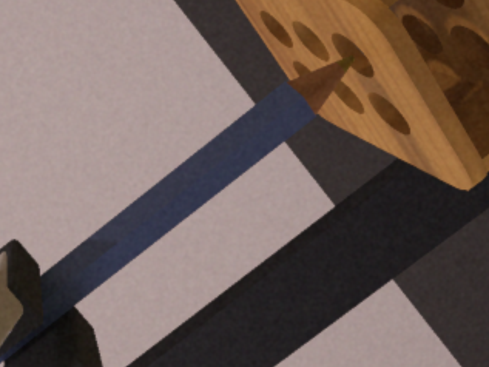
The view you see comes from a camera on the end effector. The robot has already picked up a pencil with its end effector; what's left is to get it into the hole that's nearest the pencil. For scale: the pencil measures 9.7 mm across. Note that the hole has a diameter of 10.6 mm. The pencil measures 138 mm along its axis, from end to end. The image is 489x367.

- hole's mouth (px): (352, 55)
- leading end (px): (353, 57)
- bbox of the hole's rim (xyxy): [331, 33, 374, 77]
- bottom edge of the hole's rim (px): (372, 77)
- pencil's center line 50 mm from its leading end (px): (136, 228)
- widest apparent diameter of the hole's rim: 59 px
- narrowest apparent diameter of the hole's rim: 19 px
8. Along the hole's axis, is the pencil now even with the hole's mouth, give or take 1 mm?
yes
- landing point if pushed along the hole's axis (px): (353, 56)
